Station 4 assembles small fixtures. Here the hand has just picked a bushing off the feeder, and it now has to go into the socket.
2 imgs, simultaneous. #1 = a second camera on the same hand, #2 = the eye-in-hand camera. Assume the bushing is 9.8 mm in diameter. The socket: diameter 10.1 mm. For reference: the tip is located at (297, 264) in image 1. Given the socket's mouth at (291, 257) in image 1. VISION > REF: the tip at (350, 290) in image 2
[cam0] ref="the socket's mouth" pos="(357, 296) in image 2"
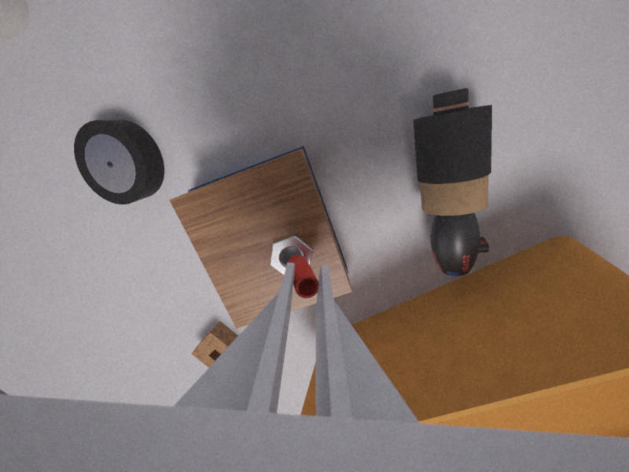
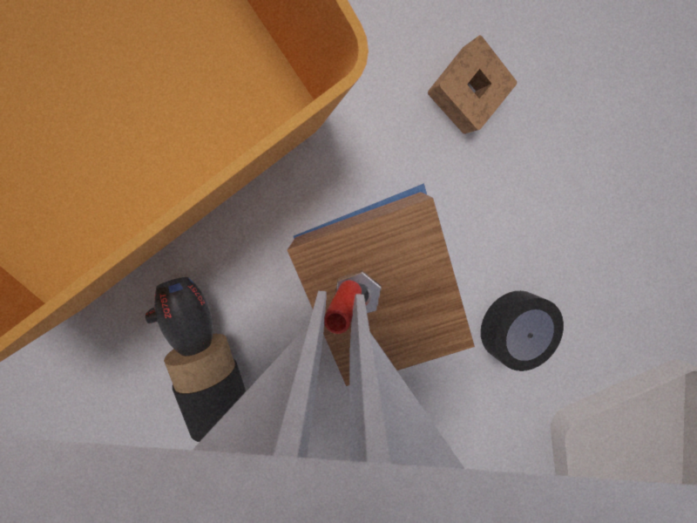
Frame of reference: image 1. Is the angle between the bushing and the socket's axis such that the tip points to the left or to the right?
left
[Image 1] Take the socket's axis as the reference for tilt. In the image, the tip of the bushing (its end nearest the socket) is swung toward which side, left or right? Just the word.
left
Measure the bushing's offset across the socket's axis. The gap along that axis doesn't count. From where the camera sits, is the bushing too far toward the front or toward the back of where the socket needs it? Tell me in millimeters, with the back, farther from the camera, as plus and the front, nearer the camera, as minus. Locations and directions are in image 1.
+2.4 mm
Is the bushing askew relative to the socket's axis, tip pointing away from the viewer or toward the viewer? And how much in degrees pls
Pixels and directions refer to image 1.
away, 5°
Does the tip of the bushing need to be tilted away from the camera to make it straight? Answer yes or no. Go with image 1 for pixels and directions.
no
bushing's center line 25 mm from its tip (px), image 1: (306, 285)
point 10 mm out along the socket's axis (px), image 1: (289, 266)
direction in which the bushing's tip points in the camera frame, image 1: [-0.19, -0.26, 0.95]
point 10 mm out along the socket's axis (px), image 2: (358, 305)
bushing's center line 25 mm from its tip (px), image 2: (337, 320)
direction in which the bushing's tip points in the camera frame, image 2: [0.19, -0.35, 0.92]
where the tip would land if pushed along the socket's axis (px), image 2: (350, 289)
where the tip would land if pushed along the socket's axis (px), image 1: (298, 263)
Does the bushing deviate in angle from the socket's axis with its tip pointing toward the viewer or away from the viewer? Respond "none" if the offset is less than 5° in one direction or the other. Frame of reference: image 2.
none
